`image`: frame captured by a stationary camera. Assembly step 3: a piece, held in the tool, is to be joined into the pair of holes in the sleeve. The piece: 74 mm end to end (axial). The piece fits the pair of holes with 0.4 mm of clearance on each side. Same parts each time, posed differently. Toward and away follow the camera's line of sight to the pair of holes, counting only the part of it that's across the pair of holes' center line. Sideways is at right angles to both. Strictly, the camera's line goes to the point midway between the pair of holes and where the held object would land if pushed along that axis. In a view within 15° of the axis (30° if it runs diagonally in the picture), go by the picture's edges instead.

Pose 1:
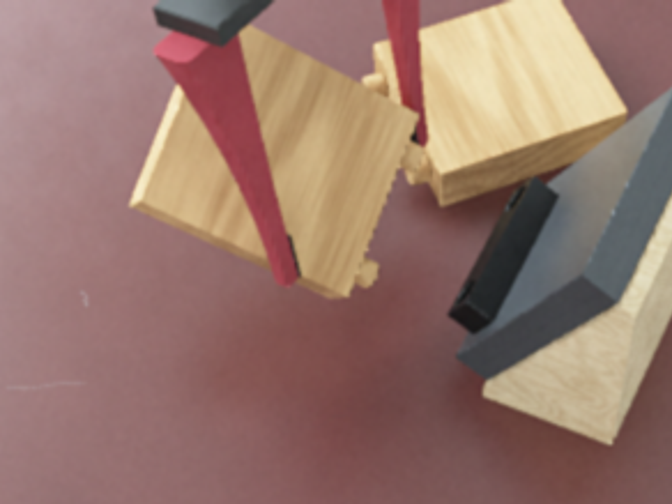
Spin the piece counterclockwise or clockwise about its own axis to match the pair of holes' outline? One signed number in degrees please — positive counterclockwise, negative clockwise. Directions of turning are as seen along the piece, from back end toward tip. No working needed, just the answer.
+18.4
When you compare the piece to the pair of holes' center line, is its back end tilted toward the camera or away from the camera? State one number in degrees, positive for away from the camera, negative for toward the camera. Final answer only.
-8.0
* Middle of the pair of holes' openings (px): [490, 244]
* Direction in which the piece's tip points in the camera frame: [0.85, 0.34, 0.41]

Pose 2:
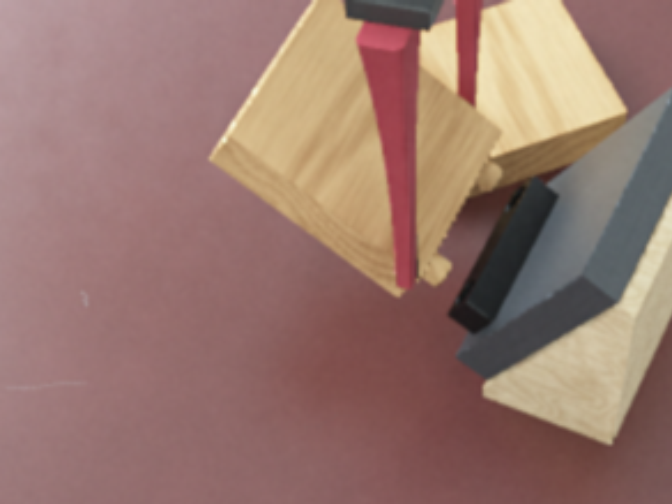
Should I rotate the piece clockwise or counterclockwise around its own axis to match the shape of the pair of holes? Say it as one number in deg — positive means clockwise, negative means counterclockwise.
0.0
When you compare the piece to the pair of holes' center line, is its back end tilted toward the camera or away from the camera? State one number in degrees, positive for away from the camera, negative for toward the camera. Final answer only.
+0.1
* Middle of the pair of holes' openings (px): [490, 244]
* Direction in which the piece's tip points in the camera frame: [0.79, 0.53, 0.31]

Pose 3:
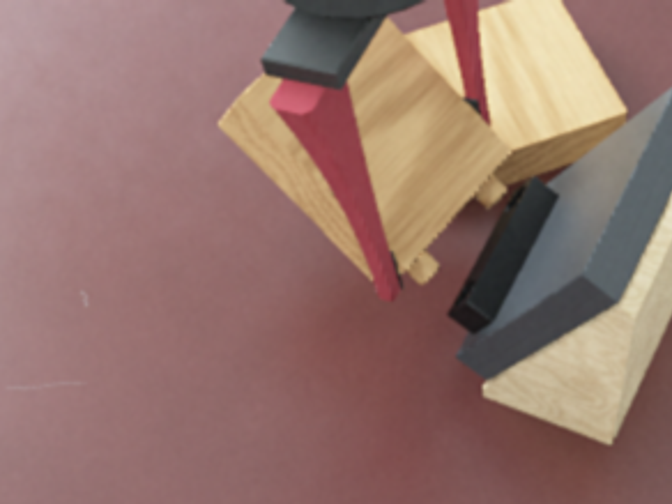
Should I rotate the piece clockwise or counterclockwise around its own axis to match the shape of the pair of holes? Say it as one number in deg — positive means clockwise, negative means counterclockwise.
+1.4
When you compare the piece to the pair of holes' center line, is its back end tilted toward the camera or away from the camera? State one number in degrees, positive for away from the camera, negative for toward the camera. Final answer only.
+6.0
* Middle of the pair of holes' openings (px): [490, 244]
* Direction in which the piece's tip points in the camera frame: [0.70, 0.68, 0.23]

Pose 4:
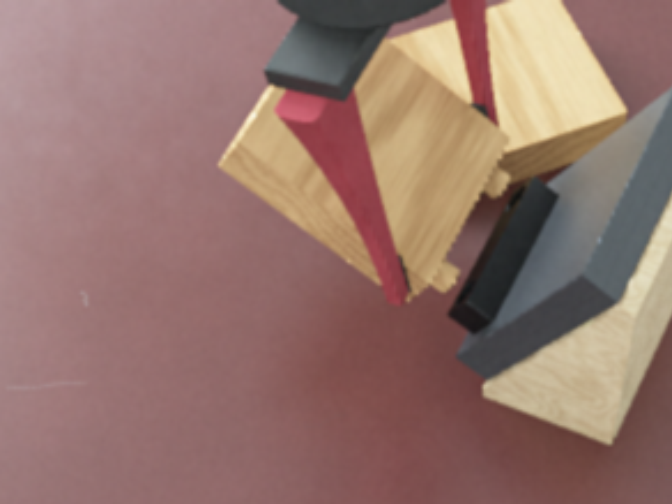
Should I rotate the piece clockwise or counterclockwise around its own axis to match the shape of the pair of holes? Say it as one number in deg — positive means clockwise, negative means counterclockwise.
0.0
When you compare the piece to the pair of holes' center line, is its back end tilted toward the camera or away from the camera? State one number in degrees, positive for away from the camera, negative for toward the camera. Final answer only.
0.0
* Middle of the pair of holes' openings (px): [490, 244]
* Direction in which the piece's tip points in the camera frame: [0.78, 0.54, 0.31]

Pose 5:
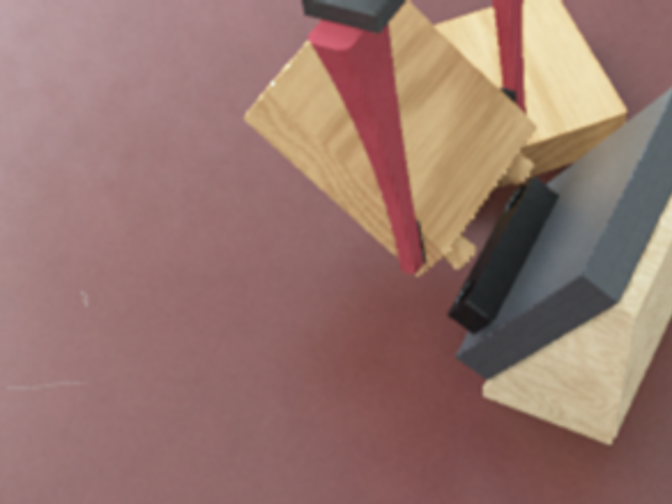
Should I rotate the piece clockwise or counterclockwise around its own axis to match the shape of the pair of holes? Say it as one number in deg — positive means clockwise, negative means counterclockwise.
+2.7
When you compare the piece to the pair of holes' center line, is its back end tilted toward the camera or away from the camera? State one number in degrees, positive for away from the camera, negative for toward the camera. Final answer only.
+3.3
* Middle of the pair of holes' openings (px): [490, 244]
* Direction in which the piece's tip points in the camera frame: [0.73, 0.62, 0.27]

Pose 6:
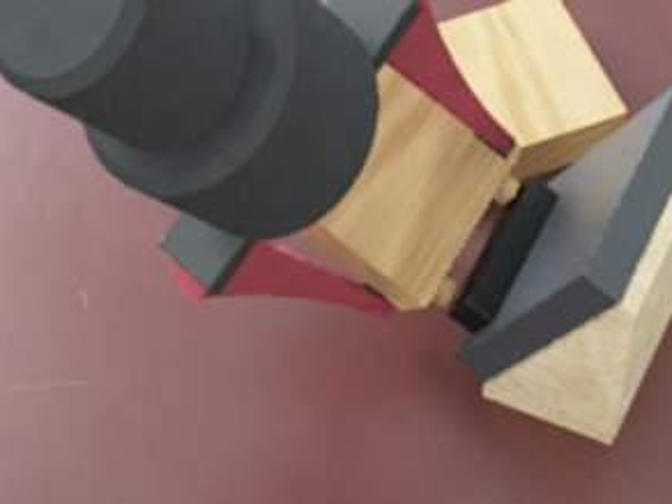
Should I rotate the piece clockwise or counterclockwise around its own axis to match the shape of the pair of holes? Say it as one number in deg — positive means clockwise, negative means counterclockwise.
-13.7
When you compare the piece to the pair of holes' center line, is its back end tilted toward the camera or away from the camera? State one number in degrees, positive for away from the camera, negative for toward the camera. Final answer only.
-7.4
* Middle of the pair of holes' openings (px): [490, 244]
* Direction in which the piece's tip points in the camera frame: [0.74, 0.52, 0.44]

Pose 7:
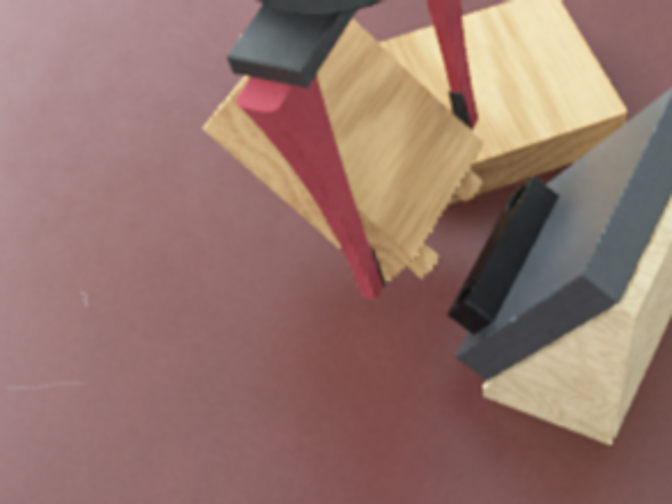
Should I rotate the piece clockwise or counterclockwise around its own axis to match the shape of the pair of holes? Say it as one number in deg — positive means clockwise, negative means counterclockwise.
+13.2
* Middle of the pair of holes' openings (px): [490, 244]
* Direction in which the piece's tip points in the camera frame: [0.73, 0.60, 0.31]

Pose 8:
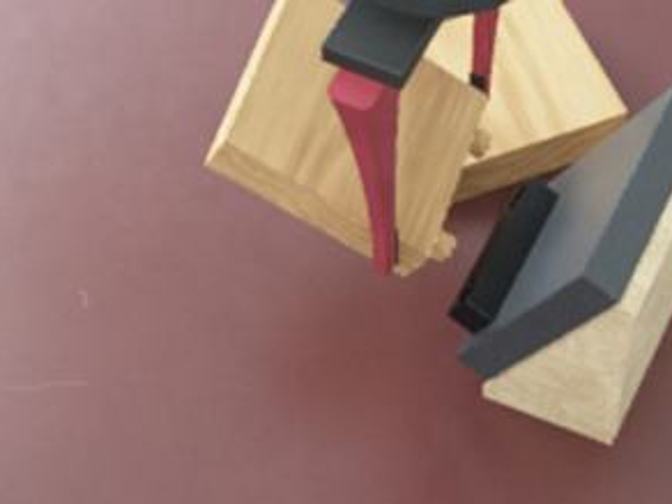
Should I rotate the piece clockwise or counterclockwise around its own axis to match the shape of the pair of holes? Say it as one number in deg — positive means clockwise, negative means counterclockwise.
0.0
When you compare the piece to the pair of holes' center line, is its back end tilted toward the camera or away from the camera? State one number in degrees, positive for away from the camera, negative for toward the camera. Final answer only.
-4.5
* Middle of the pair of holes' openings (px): [490, 244]
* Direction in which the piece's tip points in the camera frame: [0.84, 0.41, 0.36]
